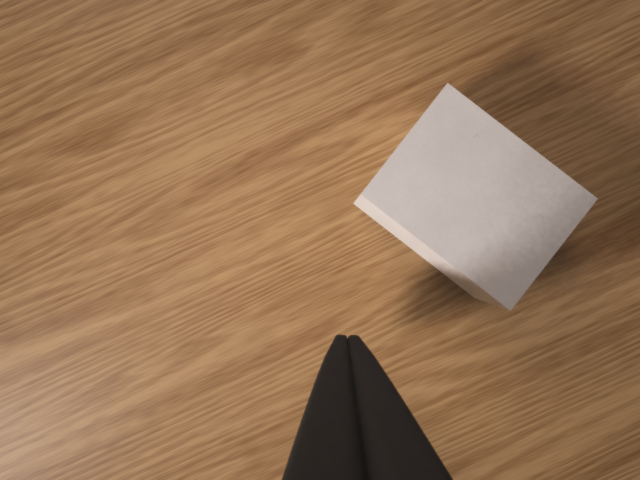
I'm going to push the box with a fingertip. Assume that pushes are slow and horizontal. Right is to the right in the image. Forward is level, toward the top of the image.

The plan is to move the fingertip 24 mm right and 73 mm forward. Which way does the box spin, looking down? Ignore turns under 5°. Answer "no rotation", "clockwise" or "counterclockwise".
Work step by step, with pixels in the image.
The push goes from [346, 354] to [414, 142].
In the image, it goes mostly up.
The center of mass is at [462, 201]. Projected to the push's height, it's at [467, 199].
The push's line passes left of the center of mass.
Pushing up, left of the center of mass, turns it clockwise.
Answer: clockwise

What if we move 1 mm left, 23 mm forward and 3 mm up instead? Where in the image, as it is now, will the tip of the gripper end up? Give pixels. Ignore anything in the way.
[342, 288]

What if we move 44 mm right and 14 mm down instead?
[458, 343]
